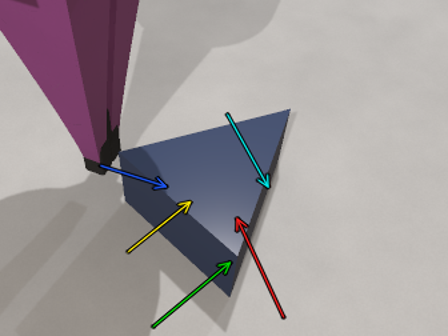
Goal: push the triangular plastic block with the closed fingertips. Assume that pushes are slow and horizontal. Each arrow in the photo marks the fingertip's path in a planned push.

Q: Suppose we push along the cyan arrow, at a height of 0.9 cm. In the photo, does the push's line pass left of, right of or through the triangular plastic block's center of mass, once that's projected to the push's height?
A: Right of it

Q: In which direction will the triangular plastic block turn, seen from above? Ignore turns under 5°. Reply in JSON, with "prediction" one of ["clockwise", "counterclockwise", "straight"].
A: {"prediction": "clockwise"}
